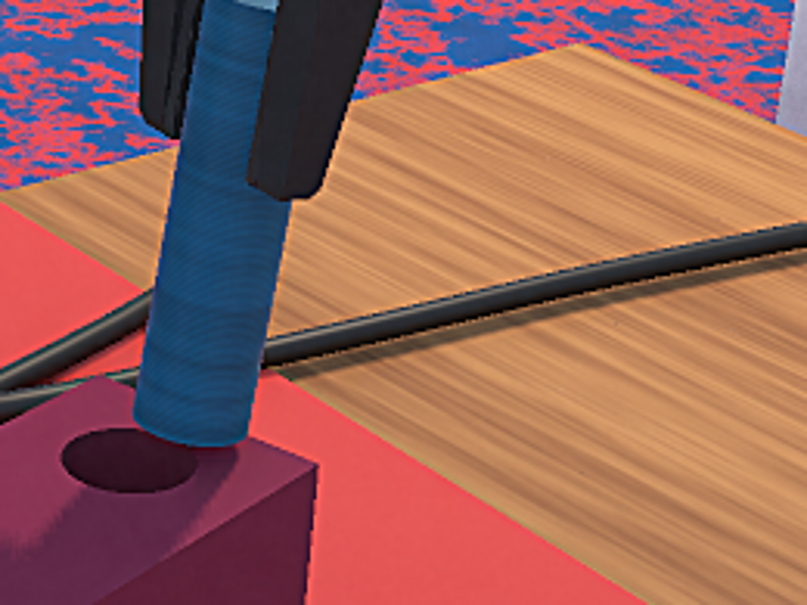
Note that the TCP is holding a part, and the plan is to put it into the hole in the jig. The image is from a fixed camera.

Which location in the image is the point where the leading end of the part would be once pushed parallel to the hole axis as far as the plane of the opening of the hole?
x=188, y=444
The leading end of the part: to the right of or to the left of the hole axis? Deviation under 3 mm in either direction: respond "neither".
right
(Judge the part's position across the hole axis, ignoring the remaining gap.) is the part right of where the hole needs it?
yes
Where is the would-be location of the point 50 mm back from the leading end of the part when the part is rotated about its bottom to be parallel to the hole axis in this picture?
x=218, y=53
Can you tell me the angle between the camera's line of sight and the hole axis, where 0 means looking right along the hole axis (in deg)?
61 degrees
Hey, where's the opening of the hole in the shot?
x=128, y=460
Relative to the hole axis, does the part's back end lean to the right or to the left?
right
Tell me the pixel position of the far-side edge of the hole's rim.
x=131, y=428
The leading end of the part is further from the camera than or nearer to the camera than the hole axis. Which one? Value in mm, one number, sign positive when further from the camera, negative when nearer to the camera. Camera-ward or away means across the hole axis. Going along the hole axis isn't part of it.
5.4
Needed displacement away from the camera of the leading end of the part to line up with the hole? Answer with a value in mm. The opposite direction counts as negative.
-5.4
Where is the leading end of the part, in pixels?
x=190, y=421
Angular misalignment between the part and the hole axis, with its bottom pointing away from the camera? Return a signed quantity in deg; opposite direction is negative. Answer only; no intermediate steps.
-5
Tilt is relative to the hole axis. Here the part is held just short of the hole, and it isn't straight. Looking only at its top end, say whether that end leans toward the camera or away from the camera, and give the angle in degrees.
Away from the camera, 5°
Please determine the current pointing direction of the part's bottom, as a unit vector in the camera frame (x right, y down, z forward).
[-0.18, 0.92, 0.34]
